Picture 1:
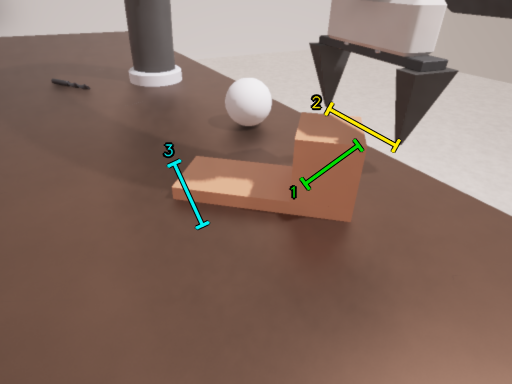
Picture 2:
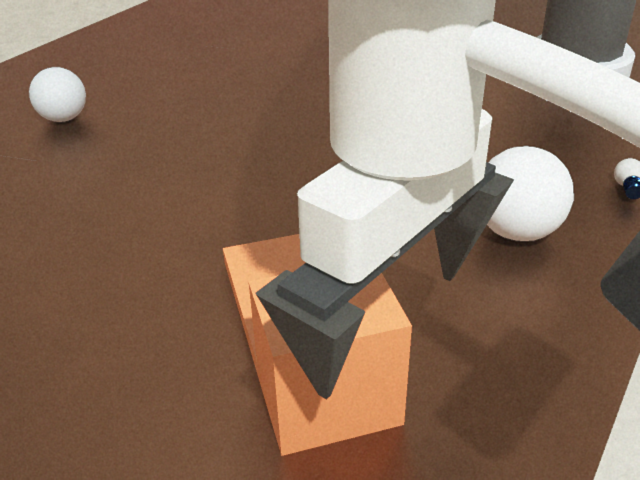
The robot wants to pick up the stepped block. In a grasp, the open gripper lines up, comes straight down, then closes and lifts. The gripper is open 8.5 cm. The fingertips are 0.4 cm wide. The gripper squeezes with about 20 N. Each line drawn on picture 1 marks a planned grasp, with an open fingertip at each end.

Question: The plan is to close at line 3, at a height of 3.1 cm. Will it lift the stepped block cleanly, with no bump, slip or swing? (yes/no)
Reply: no
